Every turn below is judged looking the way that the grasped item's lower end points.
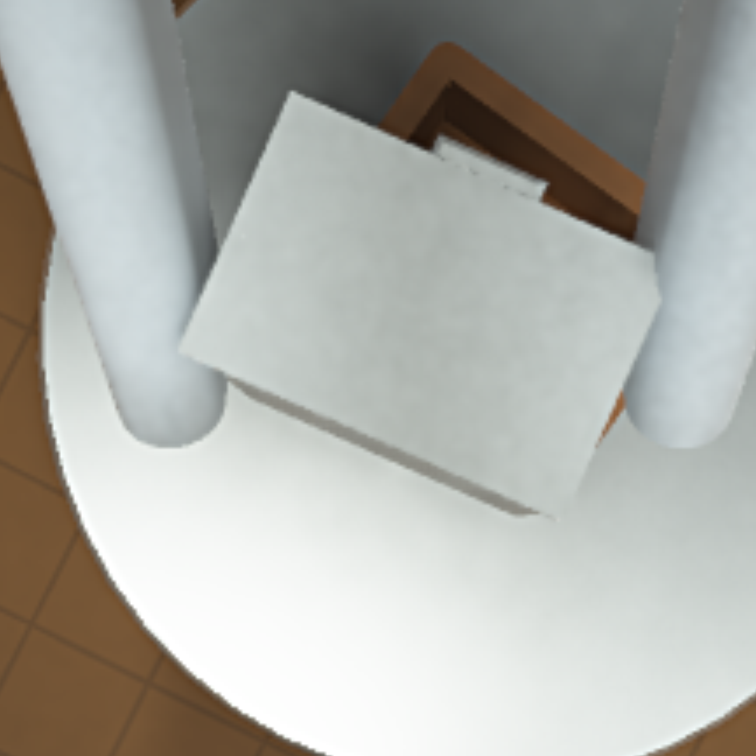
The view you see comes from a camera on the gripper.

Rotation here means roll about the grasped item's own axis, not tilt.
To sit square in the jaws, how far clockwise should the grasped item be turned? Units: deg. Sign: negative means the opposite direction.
-24

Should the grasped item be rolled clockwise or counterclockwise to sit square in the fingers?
Counterclockwise

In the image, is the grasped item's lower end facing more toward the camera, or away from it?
Away
